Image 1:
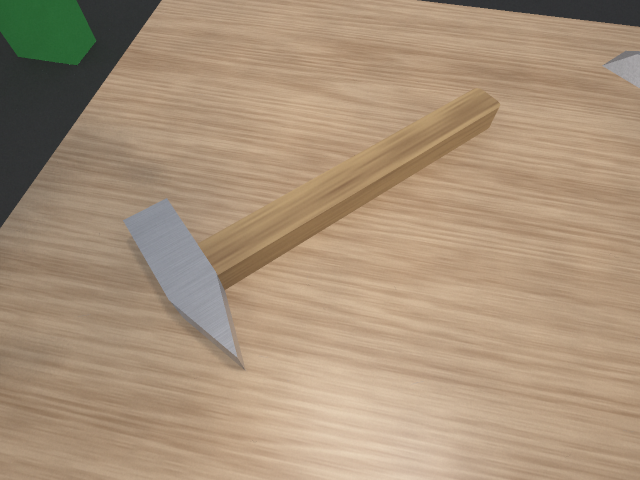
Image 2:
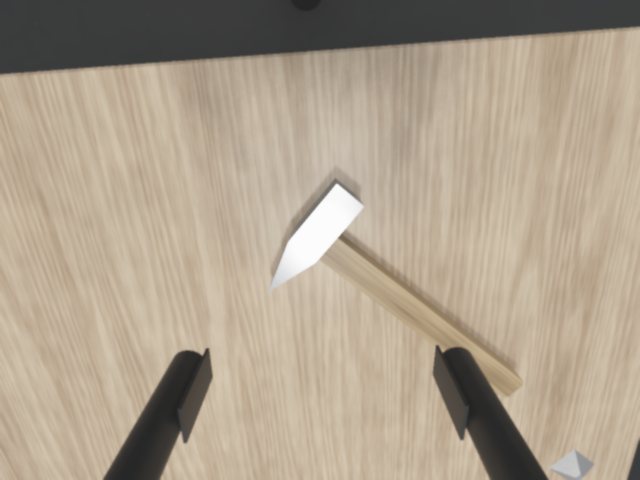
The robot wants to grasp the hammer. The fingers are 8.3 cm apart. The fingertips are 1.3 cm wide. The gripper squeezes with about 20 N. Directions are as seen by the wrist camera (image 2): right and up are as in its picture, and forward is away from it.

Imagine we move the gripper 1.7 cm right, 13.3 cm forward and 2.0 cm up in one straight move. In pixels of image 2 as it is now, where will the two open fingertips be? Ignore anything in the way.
[287, 274] and [400, 273]

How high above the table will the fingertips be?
1.6 cm

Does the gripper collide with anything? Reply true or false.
true

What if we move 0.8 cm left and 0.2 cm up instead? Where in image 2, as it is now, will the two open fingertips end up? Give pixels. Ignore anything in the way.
[191, 356] and [413, 353]

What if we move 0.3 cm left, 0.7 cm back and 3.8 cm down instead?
[196, 475] and [430, 472]
